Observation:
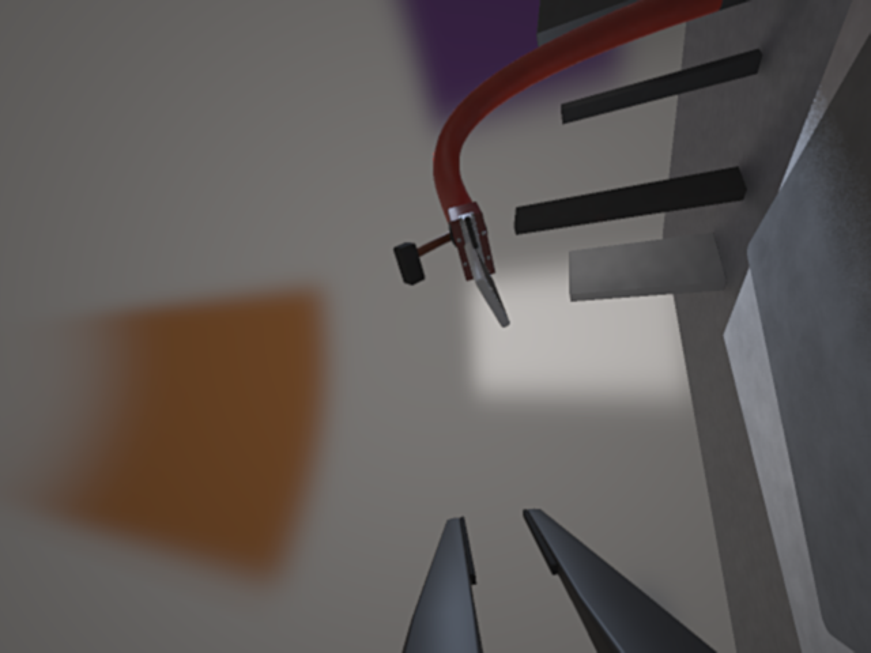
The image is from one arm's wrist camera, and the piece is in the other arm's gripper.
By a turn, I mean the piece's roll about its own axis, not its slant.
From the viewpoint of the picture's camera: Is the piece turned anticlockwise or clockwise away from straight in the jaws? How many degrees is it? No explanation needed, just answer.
15° anticlockwise
